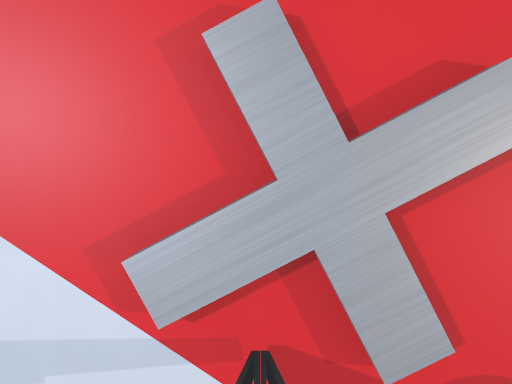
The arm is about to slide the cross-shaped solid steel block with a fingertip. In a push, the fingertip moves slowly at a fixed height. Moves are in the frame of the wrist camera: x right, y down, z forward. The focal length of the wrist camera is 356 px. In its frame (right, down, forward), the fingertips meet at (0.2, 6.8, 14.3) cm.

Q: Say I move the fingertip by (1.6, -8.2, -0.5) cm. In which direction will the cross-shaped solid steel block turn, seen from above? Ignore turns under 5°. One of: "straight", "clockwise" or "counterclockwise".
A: clockwise

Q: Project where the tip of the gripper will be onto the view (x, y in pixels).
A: (300, 156)

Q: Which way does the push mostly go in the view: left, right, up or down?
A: up

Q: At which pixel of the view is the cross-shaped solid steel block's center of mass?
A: (327, 195)

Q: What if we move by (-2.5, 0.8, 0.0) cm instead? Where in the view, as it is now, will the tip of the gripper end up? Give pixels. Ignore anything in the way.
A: (196, 381)
